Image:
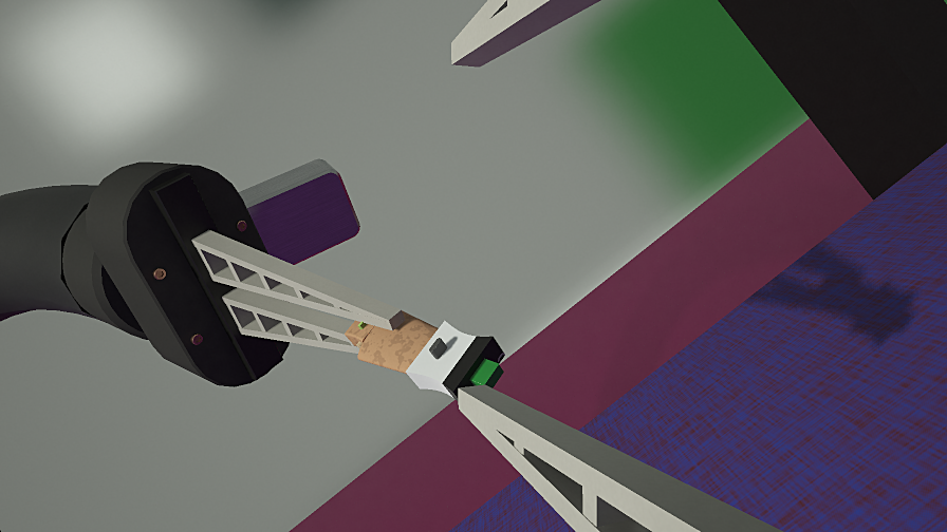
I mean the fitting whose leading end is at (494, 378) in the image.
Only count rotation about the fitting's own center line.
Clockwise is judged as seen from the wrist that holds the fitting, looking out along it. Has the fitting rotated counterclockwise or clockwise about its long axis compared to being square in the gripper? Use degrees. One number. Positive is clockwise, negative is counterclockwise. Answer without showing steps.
16
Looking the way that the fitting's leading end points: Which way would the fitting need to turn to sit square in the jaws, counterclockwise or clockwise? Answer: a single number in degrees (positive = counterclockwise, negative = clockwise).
16
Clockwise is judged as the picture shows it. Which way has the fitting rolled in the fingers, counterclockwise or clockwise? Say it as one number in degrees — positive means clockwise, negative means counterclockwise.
-16
